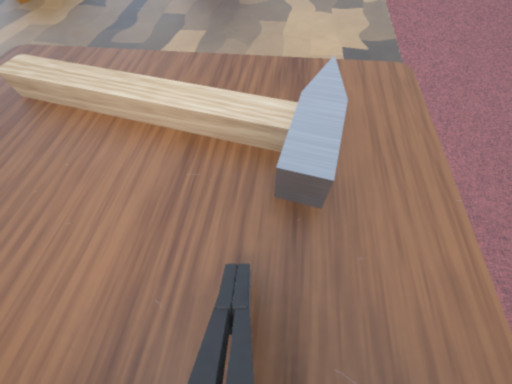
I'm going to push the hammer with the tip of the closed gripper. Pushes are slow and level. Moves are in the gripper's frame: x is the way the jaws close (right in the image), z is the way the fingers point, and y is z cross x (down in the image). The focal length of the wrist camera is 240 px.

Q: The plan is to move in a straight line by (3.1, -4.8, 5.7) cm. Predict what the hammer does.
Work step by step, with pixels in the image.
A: The push goes from (238, 275) to (295, 144).
In the image, it goes mostly up.
The center of mass is at (290, 127). Projected to the push's height, it's at (289, 131).
The push's line passes right of the center of mass.
Pushing up, right of the center of mass, turns it counterclockwise.
Answer: It slides, and turns counterclockwise by about 10° (seen from above).
